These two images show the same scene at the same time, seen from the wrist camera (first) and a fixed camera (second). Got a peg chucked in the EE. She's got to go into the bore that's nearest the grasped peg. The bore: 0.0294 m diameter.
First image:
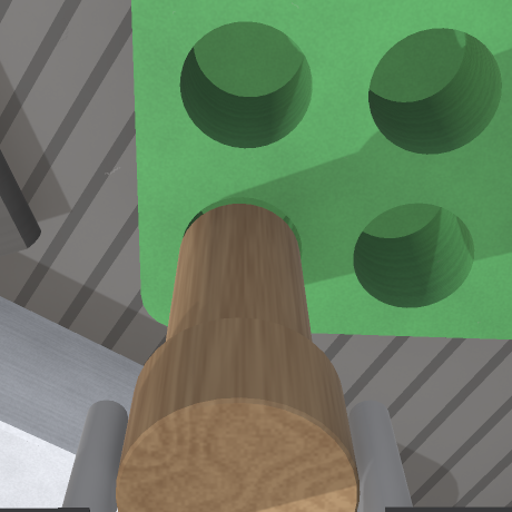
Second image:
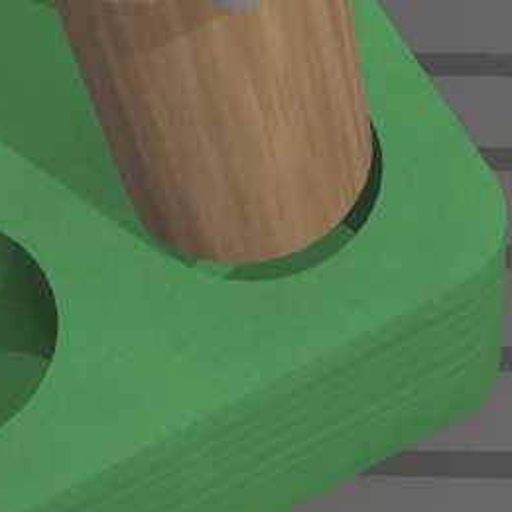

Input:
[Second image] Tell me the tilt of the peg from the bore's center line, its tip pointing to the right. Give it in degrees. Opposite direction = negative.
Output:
2.3

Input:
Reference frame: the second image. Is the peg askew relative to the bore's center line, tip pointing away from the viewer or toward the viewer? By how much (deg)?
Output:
Toward, 0.8°

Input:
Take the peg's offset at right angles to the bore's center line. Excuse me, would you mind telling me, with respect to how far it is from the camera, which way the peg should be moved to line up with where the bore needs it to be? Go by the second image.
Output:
Farther from the camera
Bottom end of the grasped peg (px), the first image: [239, 258]
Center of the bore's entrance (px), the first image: [241, 251]
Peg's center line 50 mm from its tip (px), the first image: [238, 391]
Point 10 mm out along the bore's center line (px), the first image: [240, 273]
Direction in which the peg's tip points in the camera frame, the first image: [-0.02, -0.39, 0.92]
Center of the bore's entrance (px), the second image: [256, 167]
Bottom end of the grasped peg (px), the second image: [246, 151]
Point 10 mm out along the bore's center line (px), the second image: [247, 121]
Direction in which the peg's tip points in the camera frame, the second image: [0.07, 0.38, 0.92]
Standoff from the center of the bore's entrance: 4.9 mm
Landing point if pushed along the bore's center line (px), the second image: [250, 173]
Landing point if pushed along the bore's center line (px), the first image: [240, 248]

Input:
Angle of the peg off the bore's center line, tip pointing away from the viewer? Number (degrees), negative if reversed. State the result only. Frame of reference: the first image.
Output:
2.0
